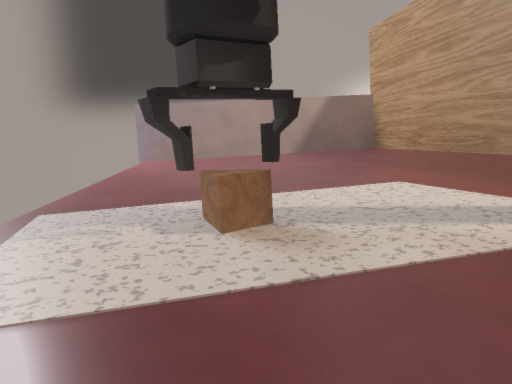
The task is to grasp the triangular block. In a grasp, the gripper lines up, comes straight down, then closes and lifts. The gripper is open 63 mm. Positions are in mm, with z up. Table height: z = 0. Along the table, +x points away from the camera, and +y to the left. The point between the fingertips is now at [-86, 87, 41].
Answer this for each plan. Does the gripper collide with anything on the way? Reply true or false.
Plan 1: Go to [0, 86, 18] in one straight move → true
